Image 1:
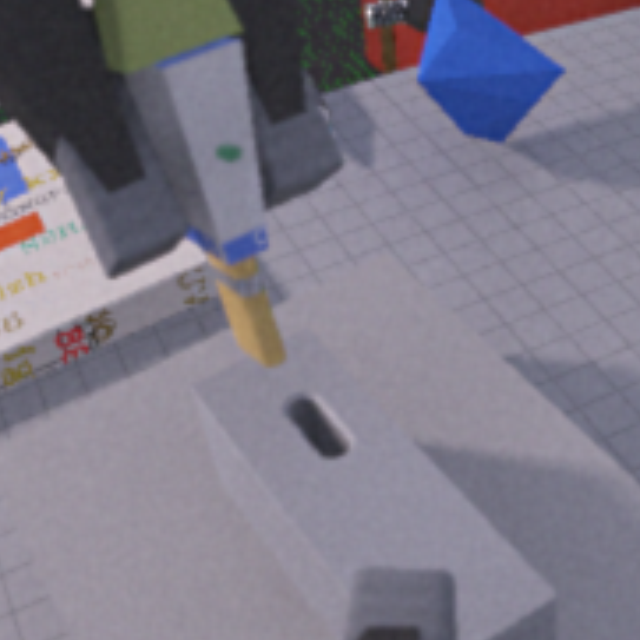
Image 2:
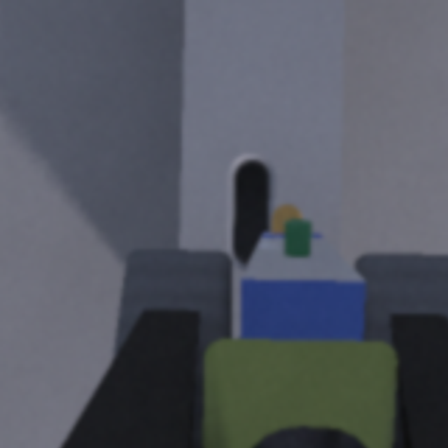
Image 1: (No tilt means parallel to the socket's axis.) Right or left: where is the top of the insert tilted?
left

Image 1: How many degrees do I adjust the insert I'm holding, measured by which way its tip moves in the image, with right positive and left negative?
-6°

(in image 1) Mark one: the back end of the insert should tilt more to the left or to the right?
right

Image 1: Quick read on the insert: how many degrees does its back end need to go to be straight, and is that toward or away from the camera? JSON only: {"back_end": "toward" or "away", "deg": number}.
{"back_end": "toward", "deg": 17}

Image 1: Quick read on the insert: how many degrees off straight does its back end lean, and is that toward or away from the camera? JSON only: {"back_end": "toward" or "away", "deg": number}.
{"back_end": "away", "deg": 17}

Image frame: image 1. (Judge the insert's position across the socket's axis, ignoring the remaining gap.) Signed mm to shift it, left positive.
-4.9 mm

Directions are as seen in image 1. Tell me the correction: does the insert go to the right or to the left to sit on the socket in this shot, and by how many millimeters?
To the right, 4.9 millimeters

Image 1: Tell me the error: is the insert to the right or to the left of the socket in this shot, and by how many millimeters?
To the left, 4.9 millimeters

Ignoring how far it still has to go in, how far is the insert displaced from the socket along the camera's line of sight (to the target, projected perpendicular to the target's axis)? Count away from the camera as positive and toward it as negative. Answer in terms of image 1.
+2.8 mm
